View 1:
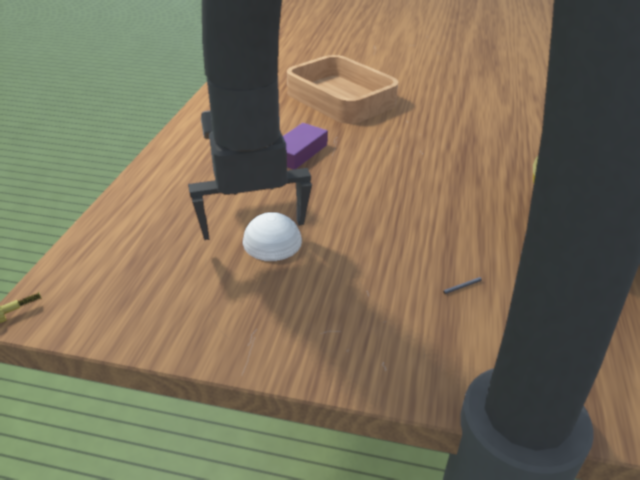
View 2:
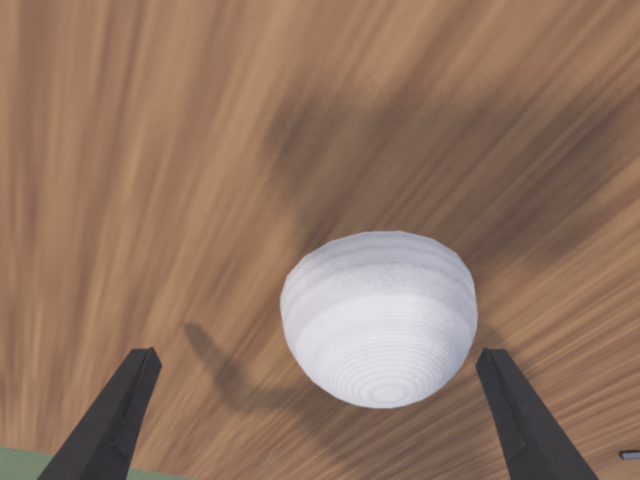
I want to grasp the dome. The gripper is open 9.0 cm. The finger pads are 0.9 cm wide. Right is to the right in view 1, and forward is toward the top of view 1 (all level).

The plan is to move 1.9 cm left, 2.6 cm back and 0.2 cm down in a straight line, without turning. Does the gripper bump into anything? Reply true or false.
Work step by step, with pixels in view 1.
Path of the gripper's tip: (254, 230) to (232, 248)
Height above the table: 1.9 cm to 1.6 cm
After 0.6 cm, a finger hits the dome at (294, 226).
Answer: true
